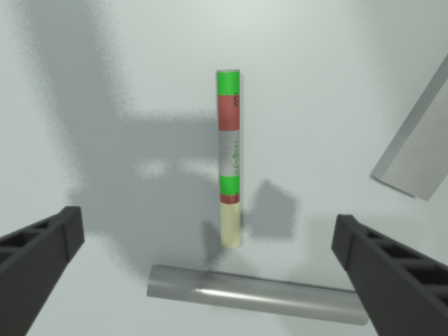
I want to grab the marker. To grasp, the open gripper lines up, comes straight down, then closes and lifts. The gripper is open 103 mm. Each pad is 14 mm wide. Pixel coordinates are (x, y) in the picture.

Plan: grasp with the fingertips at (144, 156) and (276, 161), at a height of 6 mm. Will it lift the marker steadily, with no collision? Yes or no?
Yes
